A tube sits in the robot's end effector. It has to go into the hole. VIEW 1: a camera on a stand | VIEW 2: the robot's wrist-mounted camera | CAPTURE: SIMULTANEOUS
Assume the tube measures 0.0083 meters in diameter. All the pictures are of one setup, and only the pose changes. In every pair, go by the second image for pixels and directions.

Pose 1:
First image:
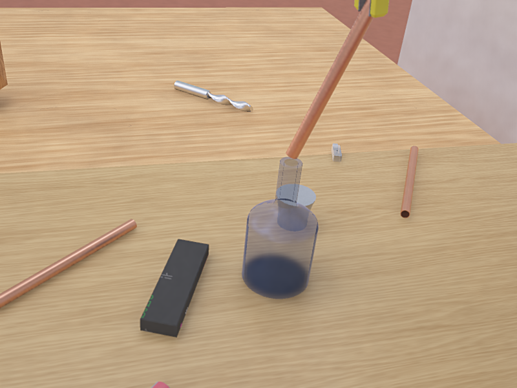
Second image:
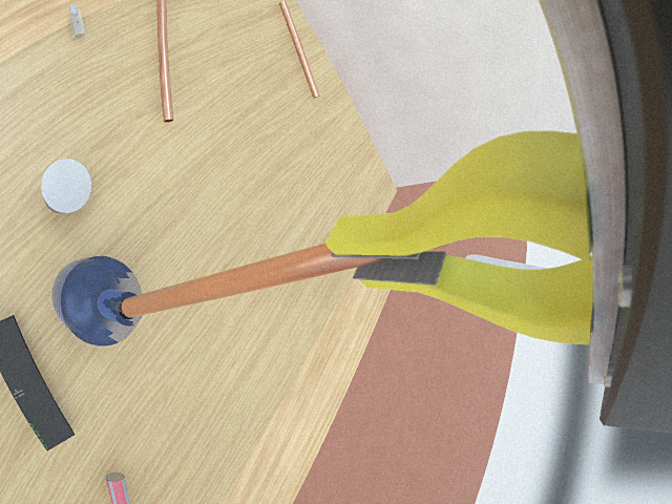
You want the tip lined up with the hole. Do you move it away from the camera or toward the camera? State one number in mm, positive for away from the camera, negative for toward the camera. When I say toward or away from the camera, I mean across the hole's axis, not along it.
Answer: 1.2
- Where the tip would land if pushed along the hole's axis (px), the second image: x=126, y=306
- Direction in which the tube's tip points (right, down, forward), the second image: [-0.90, 0.23, 0.38]
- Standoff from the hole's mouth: 4.5 mm

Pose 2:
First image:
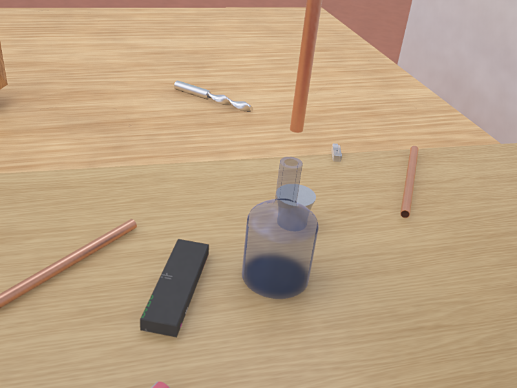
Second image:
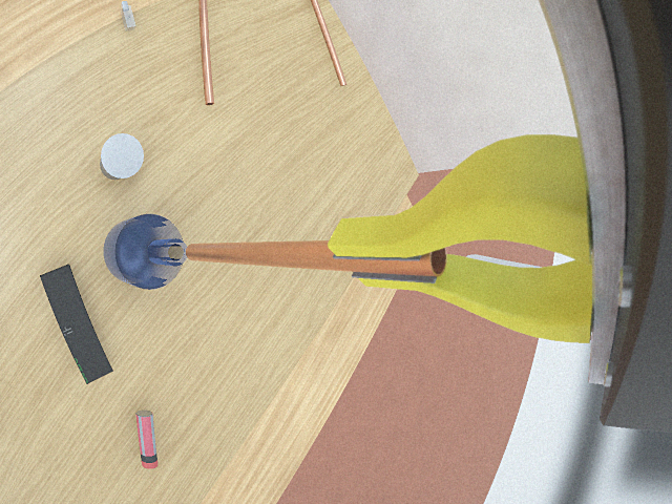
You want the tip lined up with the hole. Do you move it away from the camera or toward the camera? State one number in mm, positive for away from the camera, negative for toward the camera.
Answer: -0.2
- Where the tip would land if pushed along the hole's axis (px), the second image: x=176, y=251
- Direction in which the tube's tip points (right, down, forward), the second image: [-0.72, -0.01, 0.69]
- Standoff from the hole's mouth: 23.5 mm
